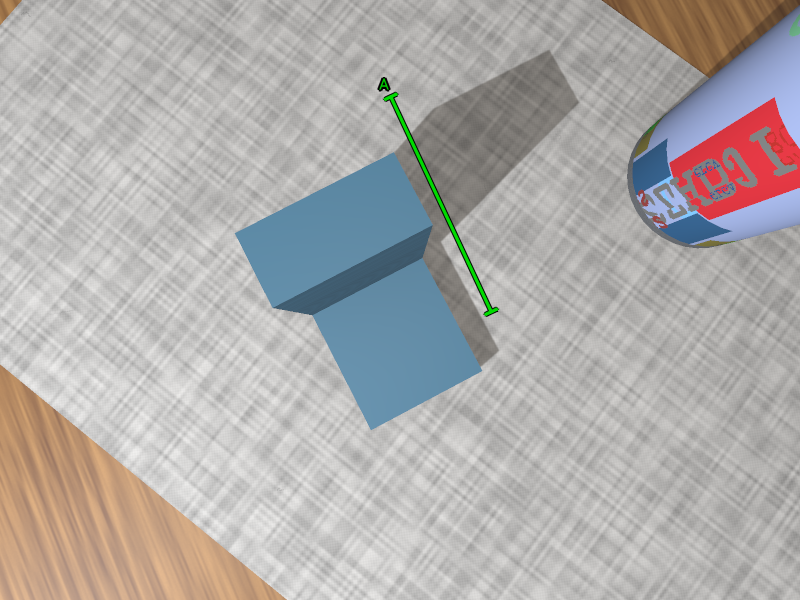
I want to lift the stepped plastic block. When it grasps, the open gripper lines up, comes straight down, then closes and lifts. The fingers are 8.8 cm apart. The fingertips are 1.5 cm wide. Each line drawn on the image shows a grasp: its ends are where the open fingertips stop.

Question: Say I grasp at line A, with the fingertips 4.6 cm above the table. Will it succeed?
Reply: No
